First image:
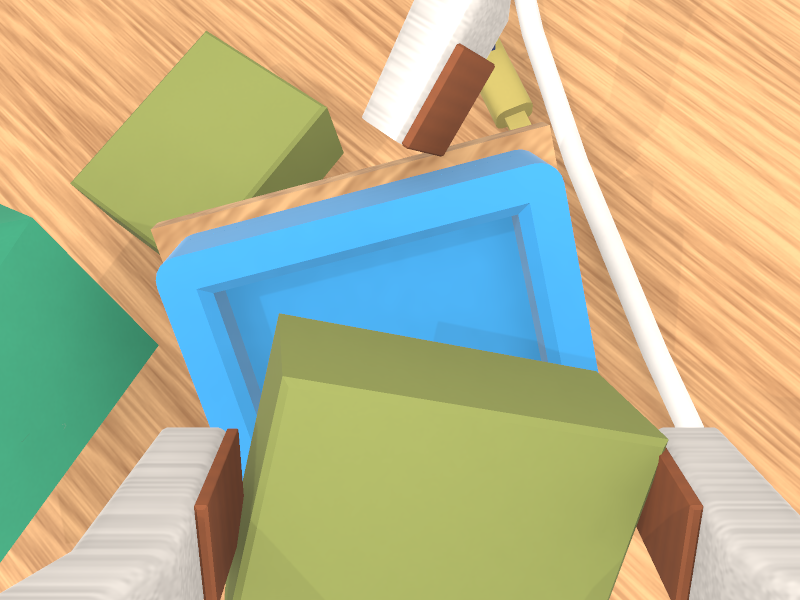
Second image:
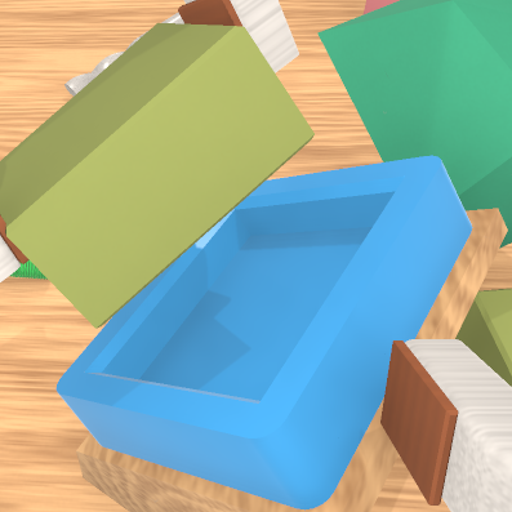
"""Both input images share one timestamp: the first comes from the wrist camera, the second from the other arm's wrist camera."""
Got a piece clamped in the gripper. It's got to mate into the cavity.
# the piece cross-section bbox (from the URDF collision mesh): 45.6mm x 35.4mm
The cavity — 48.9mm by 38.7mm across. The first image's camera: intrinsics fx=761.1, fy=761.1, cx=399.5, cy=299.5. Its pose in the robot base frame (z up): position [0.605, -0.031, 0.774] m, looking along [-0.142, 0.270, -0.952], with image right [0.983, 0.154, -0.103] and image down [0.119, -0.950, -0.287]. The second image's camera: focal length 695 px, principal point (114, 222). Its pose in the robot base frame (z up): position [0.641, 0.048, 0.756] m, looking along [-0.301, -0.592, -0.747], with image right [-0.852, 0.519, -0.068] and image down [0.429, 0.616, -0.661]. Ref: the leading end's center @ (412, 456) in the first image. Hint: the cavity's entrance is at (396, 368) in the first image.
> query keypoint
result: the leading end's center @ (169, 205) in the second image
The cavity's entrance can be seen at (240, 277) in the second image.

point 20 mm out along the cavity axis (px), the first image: (403, 429)
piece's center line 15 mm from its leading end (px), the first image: (434, 515)
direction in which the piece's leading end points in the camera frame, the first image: [-0.17, -0.30, 0.94]
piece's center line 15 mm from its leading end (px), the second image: (118, 143)
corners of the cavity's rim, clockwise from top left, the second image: (230, 203), (392, 183), (255, 392), (95, 366)
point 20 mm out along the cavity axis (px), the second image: (184, 189)
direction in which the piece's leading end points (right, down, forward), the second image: [0.60, 0.70, 0.39]
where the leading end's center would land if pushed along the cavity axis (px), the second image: (216, 277)
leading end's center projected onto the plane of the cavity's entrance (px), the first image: (405, 401)

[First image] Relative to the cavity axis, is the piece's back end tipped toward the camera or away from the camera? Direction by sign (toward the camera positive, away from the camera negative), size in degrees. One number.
1

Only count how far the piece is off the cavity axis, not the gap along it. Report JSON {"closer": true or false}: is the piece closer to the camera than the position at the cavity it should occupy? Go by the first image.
{"closer": false}

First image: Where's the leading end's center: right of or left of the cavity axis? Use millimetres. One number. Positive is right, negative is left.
0.8

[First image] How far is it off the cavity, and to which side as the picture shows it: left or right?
0.8 mm to the right

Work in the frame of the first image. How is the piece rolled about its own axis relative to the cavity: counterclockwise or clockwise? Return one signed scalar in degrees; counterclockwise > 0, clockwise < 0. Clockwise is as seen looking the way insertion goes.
-29

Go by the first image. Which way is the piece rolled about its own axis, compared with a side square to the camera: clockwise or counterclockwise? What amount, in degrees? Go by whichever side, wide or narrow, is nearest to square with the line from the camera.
clockwise, 33°

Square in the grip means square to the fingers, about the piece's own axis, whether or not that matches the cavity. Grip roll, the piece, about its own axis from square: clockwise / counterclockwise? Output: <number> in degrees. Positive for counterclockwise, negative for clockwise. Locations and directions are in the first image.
-14

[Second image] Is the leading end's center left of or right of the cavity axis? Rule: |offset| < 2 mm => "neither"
left

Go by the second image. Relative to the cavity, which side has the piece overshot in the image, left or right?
Left

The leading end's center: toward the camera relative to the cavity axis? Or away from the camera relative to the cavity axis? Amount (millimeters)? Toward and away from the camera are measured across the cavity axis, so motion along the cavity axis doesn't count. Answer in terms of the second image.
away, 4.8 mm

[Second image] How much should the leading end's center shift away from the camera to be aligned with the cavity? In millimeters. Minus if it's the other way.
-4.8
